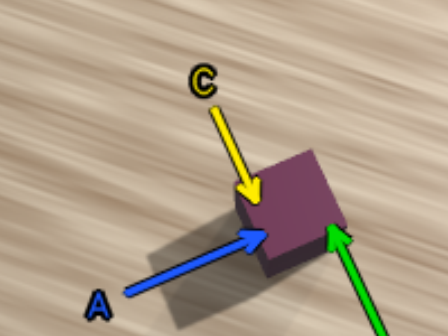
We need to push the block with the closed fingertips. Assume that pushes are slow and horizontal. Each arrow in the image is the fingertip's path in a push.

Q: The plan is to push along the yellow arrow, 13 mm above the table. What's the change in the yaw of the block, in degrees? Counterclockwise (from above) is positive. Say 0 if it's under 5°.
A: 23
